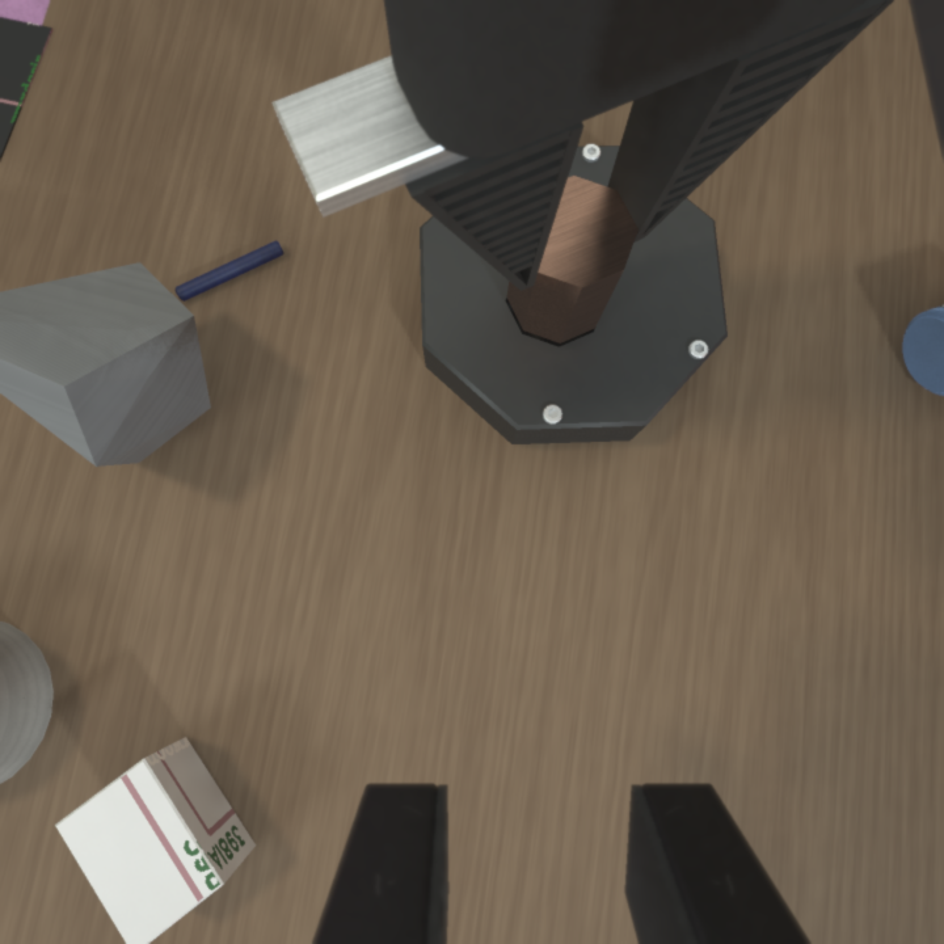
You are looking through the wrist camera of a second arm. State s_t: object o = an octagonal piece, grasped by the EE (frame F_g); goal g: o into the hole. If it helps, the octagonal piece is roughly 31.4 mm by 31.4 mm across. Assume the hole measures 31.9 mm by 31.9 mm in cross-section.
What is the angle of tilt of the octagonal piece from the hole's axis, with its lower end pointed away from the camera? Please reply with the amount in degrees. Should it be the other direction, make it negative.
0
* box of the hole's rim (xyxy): [507, 254, 604, 344]
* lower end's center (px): (557, 295)
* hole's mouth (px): (555, 299)
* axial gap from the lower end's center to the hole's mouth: 3 mm
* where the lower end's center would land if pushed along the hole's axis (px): (555, 299)
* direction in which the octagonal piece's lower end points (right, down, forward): [-0.02, 0.19, 0.98]
